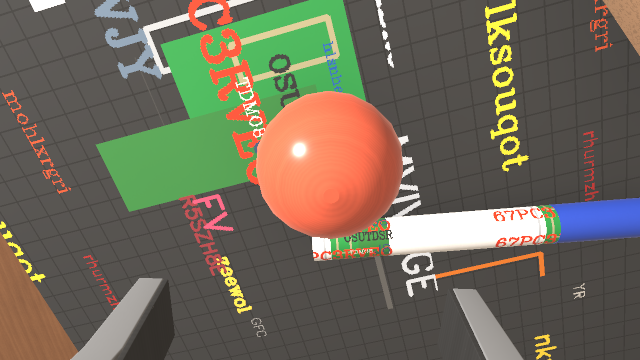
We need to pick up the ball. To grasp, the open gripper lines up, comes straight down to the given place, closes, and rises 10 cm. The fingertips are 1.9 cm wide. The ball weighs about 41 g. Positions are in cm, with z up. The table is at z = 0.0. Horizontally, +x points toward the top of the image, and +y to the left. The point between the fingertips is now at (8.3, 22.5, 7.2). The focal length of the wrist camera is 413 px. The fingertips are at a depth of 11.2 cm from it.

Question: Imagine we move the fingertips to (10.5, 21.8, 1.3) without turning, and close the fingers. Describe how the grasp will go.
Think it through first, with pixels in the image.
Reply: Open fingertips: (232, 157) and (424, 164)
Their height above the table: 1.3 cm
Way in: clear.
The fingers overlap it by 3.8 cm from their tips.
Width at the pads: 5.0 cm
Once gripped, the pads press on it head-on.
Weight: about 41 g
Center of mass: (329, 165), 0.3 cm horizontally from the middle of where it's gripped
The pads can hold that.
Answer: It's held firmly, and lifts cleanly.

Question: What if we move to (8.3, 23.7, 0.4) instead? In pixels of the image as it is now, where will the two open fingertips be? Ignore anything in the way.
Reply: (195, 199) and (368, 206)

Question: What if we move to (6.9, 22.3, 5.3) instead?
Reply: (202, 302) and (426, 309)

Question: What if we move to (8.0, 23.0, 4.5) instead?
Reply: (184, 261) and (404, 268)

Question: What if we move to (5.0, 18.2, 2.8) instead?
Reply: (328, 300) and (510, 306)

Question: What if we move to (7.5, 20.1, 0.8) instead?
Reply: (282, 220) and (456, 227)

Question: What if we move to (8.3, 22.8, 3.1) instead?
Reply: (199, 231) and (401, 238)

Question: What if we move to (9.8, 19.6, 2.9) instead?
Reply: (288, 189) and (496, 197)
